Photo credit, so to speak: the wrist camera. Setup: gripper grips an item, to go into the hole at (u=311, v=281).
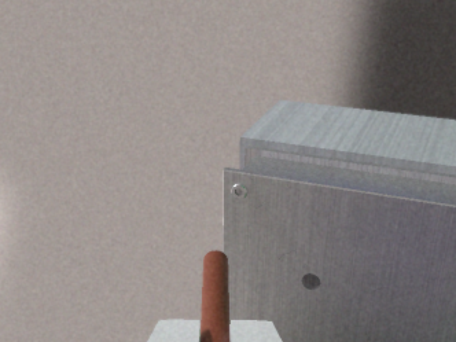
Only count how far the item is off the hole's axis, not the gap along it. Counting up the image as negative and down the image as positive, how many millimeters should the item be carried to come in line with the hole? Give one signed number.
+35.1 mm
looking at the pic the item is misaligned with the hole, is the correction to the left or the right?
to the right
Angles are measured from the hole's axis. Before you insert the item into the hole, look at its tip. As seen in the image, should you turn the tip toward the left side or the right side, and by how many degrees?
The right side, 21 degrees
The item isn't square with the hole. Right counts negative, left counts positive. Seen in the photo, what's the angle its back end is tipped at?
-21°
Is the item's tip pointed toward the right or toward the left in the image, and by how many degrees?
Toward the left, 21°
